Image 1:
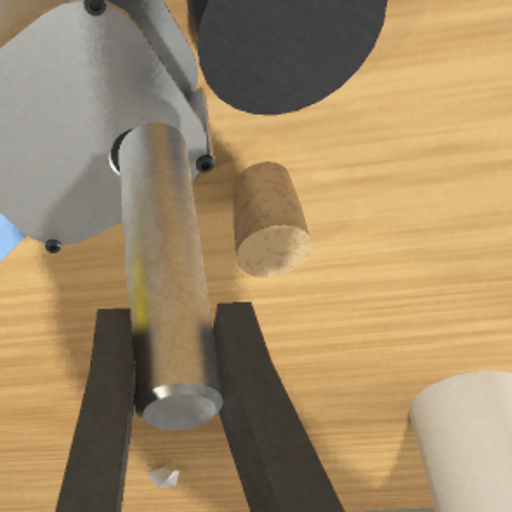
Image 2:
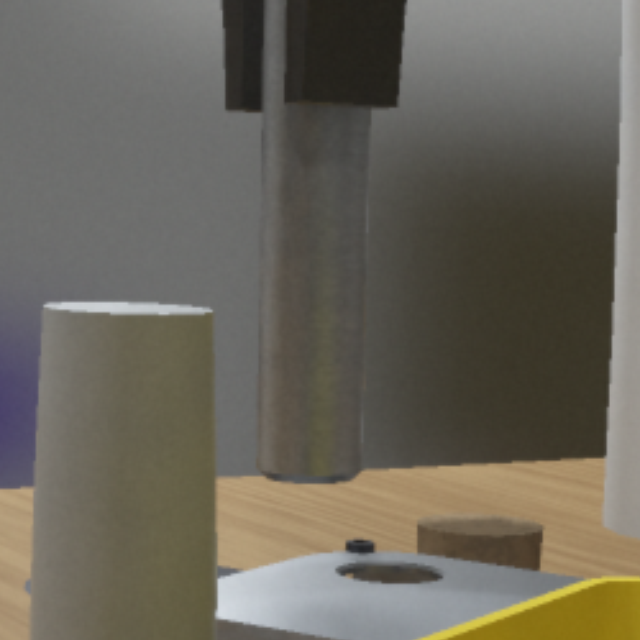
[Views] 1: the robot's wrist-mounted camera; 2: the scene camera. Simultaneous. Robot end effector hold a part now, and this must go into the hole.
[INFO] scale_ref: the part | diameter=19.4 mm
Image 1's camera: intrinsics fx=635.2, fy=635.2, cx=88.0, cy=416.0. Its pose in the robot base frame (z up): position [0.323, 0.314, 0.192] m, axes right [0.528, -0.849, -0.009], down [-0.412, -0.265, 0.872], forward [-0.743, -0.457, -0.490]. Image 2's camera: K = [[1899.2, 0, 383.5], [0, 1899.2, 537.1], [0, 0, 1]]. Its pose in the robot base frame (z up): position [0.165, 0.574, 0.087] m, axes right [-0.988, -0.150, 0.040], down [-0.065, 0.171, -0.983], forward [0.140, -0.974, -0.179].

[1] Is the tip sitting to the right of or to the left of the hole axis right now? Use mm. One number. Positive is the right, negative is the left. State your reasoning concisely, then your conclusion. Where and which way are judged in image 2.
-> Tip at (309, 478), hole at (391, 572)
Gap along the axis ≈ 18.0 mm
Pushed straight in, it lands at (305, 574)
Its miss has a component of 85.1 px to the left
Scale that way ≈ 5.35 px/mm
Offset = 85.1 / 5.35 = 15.9 mm
Final answer: -15.9
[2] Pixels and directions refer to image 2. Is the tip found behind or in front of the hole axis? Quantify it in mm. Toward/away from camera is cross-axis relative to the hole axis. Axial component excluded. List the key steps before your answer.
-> Image 2: tip at (309, 478), hole at (391, 572)
Image 1: tip at (152, 148), hole at (141, 155)
Let g be the gap along the axis, d the offset away from image 2's camera, and s the offset to the right in image 2
s ≈ -15.9 mm
In image 2 it looks 16.6 mm out along the axis: 0.98 g + 0.2 d = 16.6
In image 1 it looks 3.3 mm across the axis (right is positive): 0.87 d - 0.49 s = 3.3
Solving: g = 18.0 mm, d = -5.2 mm
Final answer: in front, 5.2 mm
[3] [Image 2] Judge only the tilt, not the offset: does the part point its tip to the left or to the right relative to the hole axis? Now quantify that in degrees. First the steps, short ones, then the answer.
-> Tip at (309, 478)
50 mm back along its center line: (314, 202)
If it were straight, that would be at (318, 202)
The difference has a component of 3.7 px to the left
At about 5.58 px/mm, that's 3.7 / 5.58 = 0.7 mm
Its rear end leans asin(0.7 / 50) = 1° that way, so its tip points to the right
Final answer: right, 1°
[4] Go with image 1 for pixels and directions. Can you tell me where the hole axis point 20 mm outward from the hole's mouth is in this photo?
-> (143, 199)
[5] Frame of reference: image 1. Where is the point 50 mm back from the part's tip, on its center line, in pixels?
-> (165, 281)
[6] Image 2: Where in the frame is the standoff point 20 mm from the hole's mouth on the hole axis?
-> (395, 467)
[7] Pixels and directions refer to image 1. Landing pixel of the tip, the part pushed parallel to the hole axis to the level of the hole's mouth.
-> (149, 109)
